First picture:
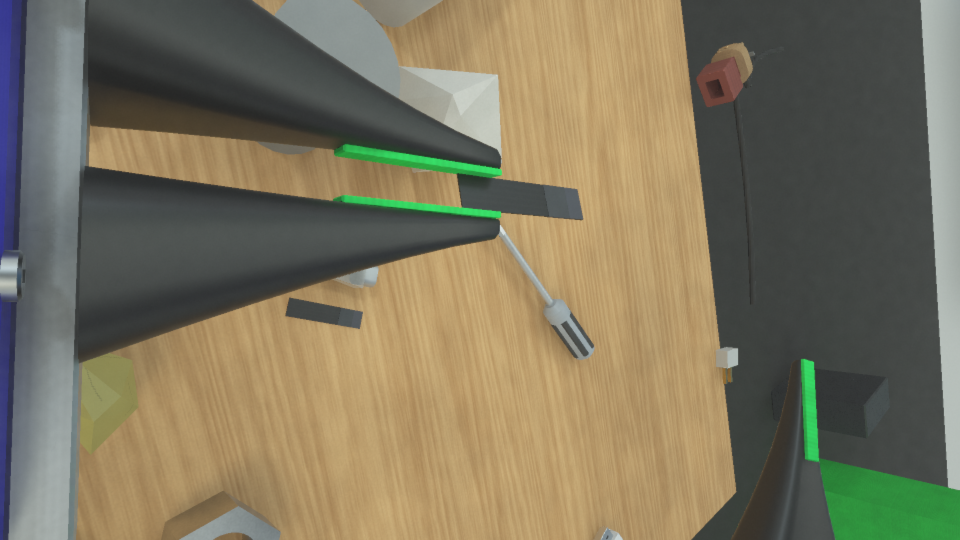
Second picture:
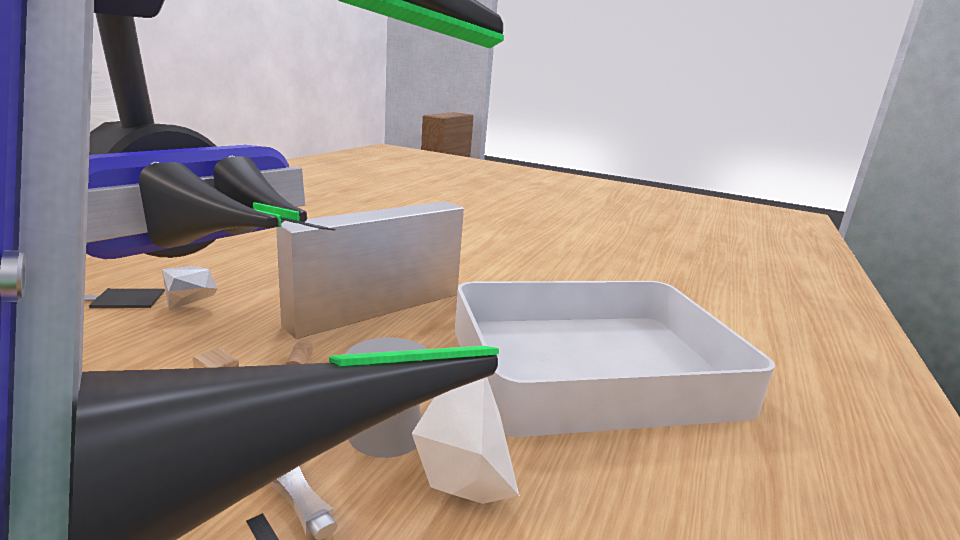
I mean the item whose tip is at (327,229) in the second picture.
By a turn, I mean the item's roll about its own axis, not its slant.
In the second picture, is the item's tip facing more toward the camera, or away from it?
toward
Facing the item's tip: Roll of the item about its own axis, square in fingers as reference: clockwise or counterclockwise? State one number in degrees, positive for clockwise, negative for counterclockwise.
15
